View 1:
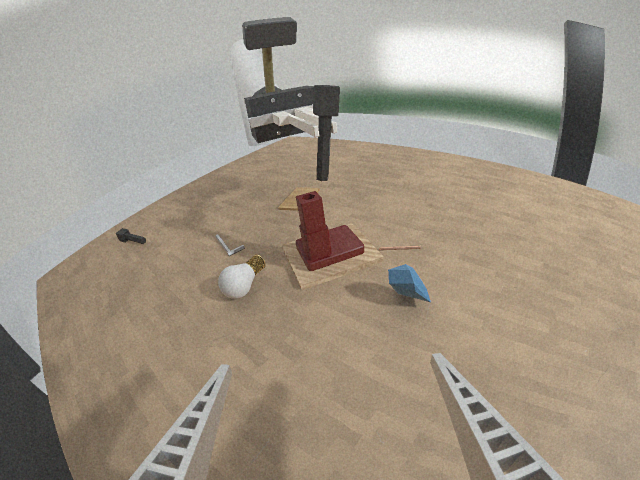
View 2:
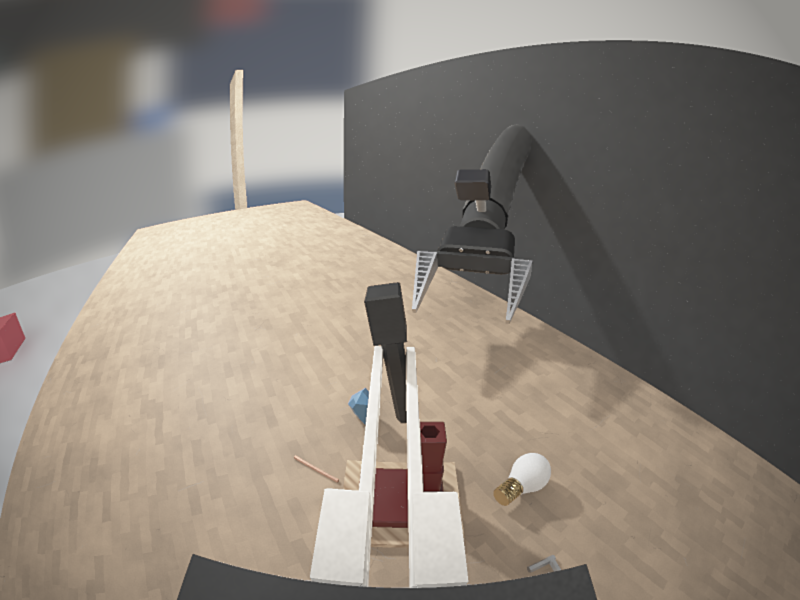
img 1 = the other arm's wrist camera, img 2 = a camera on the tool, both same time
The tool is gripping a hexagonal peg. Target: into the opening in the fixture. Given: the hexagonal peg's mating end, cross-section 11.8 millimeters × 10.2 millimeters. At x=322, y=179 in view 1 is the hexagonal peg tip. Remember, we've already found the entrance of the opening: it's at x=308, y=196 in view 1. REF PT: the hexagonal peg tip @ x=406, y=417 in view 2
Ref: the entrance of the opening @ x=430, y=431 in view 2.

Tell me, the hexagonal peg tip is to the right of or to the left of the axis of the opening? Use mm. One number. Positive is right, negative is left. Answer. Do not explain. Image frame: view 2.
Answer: -15

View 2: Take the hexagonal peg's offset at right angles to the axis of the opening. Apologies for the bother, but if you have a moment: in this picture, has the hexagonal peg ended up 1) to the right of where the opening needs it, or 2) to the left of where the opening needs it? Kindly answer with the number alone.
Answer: 2

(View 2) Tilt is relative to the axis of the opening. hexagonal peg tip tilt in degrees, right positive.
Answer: 10

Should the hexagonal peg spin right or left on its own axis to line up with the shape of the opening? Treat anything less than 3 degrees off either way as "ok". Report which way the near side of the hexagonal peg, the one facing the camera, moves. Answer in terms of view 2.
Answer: ok

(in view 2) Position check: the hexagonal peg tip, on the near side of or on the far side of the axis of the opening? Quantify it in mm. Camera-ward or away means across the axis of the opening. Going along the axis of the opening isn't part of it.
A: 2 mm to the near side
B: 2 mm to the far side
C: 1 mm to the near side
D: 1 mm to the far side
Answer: A

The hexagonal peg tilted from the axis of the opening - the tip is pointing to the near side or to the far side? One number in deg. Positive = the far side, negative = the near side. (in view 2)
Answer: 0

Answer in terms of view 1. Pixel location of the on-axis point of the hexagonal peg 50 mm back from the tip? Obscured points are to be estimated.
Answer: x=324, y=124

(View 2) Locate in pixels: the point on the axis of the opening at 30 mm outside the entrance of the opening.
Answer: x=434, y=397

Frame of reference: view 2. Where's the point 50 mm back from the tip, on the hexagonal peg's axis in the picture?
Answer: x=393, y=349

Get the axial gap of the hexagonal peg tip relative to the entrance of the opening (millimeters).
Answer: 13 mm

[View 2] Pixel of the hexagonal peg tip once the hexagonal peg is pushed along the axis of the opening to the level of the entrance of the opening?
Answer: x=405, y=431

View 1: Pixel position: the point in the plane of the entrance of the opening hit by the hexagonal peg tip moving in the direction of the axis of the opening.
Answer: x=324, y=192

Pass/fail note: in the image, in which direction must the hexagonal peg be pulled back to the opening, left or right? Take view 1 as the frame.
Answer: Left

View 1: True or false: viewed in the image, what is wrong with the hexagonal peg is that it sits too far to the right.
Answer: True
